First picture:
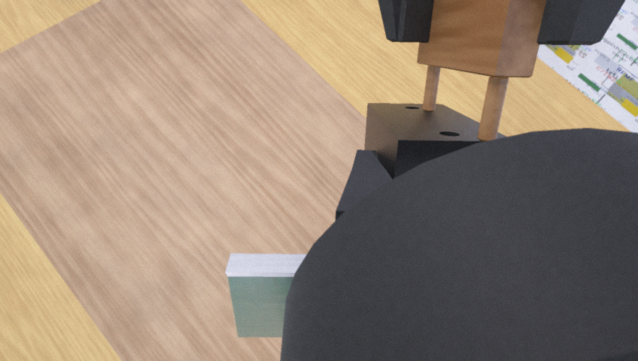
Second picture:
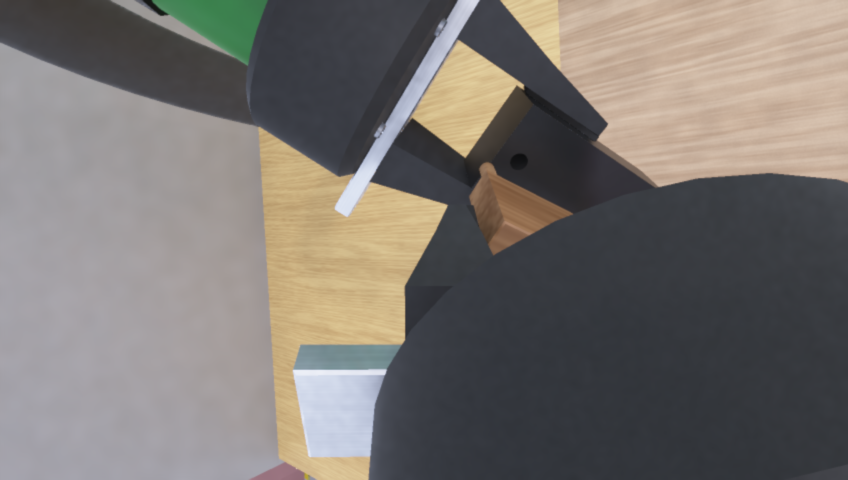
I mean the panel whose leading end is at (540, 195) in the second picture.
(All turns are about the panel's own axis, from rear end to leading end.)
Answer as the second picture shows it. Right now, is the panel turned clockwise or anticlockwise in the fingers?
Clockwise
